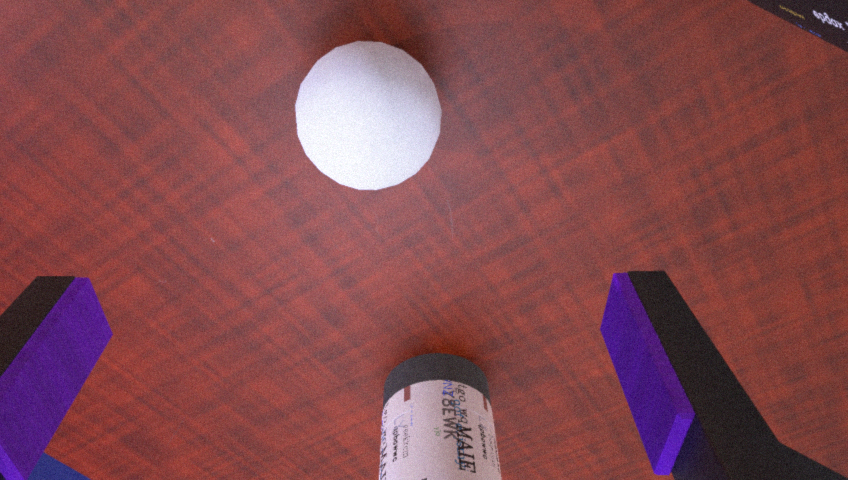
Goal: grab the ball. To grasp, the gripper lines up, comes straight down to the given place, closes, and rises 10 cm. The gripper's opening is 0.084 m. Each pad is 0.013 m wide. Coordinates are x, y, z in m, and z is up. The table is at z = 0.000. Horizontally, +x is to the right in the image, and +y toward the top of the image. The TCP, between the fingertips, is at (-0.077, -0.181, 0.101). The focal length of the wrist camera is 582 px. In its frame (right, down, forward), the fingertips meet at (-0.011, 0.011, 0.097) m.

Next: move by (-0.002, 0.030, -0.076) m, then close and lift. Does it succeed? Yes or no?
No

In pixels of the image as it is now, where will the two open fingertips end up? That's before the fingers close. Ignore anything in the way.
(190, 3) and (535, 3)

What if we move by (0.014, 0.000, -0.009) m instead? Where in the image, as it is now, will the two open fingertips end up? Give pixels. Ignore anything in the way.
(204, 270) and (669, 266)

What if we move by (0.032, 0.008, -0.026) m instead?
(314, 183) and (739, 180)
